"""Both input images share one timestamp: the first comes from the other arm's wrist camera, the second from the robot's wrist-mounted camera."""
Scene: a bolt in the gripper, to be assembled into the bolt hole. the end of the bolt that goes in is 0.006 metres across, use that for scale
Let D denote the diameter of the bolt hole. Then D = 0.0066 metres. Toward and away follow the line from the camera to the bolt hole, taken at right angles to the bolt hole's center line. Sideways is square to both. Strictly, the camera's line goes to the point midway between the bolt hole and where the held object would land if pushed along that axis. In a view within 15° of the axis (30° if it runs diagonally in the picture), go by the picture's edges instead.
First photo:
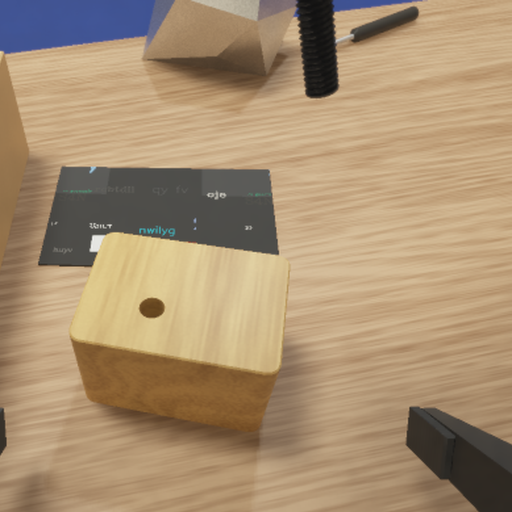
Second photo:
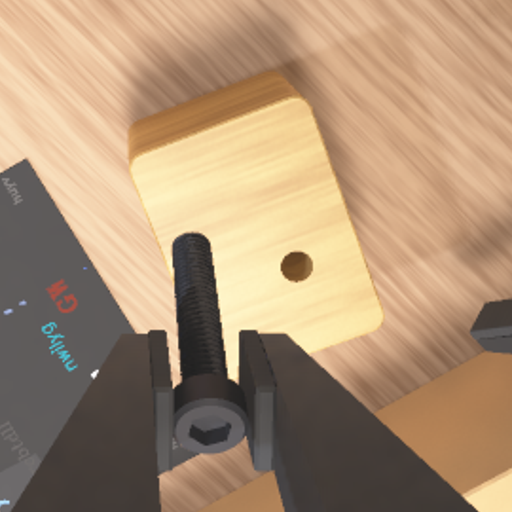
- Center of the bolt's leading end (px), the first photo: (322,91)

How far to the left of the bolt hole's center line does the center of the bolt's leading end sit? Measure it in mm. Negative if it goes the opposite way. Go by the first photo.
-30

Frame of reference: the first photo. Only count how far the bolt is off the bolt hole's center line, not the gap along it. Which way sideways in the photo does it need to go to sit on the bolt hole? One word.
left
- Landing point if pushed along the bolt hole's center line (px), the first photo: (273,278)

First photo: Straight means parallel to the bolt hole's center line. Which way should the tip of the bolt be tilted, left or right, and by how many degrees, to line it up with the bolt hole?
Left, 17 degrees

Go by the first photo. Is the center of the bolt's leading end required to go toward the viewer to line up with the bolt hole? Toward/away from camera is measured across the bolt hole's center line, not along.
Yes

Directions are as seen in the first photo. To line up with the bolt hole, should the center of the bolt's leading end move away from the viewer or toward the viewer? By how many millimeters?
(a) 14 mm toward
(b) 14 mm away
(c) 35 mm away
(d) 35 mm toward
a
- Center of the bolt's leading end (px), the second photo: (191,246)
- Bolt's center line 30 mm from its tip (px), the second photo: (206,397)
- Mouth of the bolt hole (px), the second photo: (296,266)
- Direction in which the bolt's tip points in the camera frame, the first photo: [0.30, 0.69, 0.66]

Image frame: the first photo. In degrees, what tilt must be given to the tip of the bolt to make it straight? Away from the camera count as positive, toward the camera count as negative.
+8°

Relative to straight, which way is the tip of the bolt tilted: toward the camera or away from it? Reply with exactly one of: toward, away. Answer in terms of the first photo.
toward
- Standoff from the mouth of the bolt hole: 53 mm
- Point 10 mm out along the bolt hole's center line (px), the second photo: (305,283)
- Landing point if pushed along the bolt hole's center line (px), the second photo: (172,162)
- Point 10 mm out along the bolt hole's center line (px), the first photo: (151,283)
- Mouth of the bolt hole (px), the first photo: (152,307)
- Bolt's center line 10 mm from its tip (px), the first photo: (317,33)

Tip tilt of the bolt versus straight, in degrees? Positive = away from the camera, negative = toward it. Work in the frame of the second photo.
-18°

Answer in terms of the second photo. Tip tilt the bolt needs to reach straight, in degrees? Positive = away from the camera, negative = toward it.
+18°
